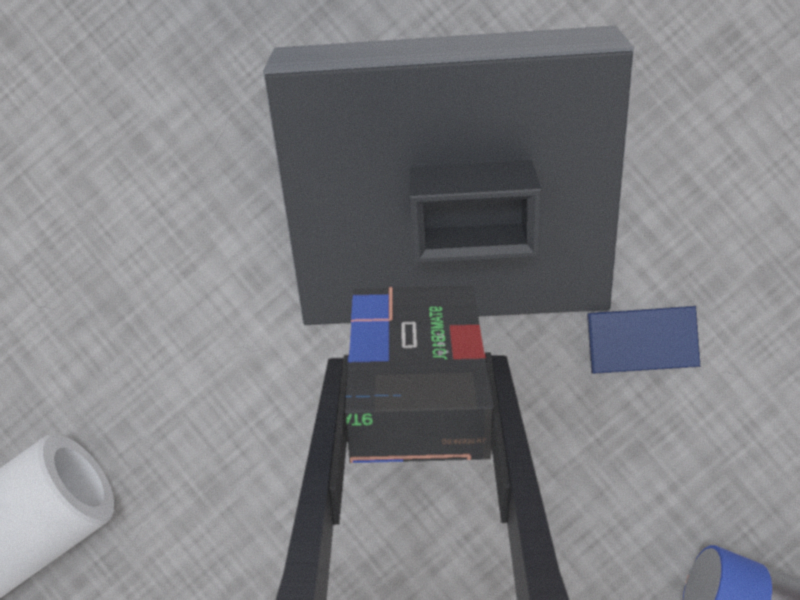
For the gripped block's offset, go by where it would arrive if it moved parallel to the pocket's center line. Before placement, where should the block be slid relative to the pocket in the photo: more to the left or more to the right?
It should be slid more to the right.

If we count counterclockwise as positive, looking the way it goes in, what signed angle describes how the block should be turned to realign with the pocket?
2°

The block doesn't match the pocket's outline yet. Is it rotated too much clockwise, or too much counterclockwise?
It's rotated too much clockwise.
